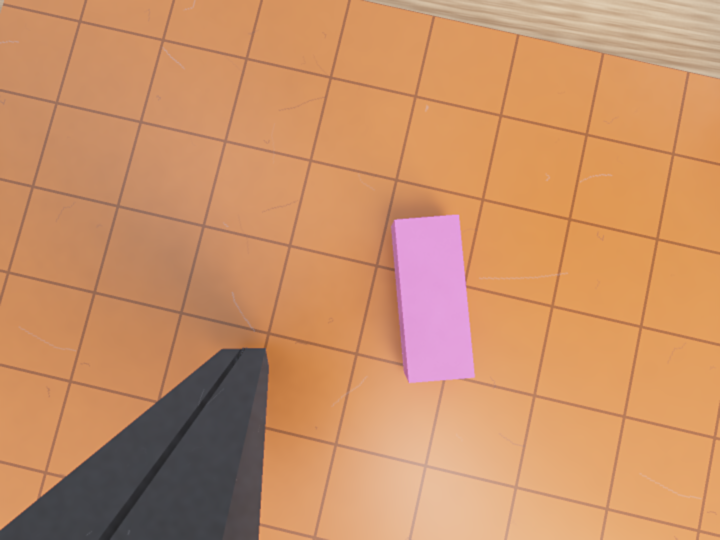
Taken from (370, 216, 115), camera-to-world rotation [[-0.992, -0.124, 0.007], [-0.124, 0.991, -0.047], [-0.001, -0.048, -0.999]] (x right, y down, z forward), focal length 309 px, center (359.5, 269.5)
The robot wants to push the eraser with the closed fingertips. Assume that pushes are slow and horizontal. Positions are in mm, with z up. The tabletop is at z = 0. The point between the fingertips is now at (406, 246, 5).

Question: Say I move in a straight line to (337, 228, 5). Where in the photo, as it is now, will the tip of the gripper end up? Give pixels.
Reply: (448, 329)

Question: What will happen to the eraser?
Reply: It slides, and turns counterclockwise by about 40° (seen from above).

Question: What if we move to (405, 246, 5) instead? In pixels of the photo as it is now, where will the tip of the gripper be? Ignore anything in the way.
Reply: (250, 356)

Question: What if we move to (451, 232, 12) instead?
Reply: (113, 301)

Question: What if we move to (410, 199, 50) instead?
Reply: (183, 179)

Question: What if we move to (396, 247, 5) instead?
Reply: (277, 361)

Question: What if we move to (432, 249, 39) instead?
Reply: (92, 387)

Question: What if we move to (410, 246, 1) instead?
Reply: (241, 351)
